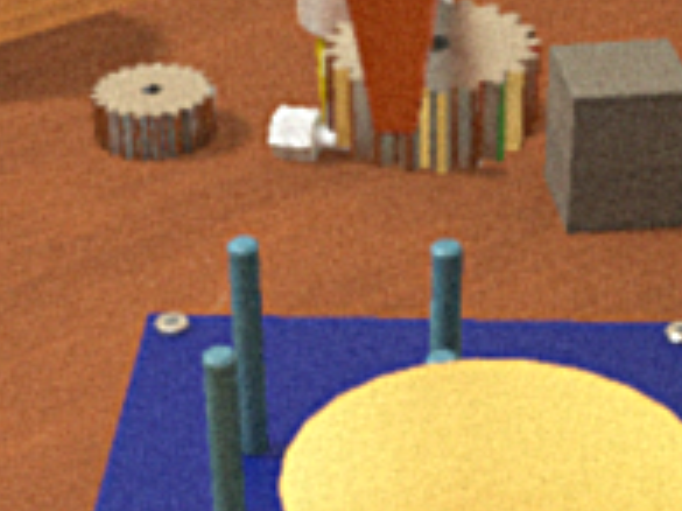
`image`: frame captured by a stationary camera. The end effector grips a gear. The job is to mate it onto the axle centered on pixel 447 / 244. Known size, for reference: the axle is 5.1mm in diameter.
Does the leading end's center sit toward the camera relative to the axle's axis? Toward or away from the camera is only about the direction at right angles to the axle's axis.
Yes

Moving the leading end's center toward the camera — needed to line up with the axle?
No

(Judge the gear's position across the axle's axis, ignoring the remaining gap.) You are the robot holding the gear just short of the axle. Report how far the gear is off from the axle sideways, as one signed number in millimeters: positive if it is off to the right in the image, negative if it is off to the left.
-2.6 mm

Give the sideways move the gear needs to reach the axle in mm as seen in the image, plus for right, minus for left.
+2.6 mm

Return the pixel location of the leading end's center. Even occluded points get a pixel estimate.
(431, 121)

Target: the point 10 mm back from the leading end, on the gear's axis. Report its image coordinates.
(431, 55)

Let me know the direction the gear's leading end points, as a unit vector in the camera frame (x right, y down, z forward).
[0.03, 0.81, 0.59]

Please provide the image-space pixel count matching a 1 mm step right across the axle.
6.2

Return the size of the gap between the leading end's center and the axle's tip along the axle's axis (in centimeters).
3.68 cm

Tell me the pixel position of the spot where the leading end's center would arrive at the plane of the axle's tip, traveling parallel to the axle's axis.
(429, 343)

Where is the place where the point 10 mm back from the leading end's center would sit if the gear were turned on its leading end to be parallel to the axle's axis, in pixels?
(432, 54)
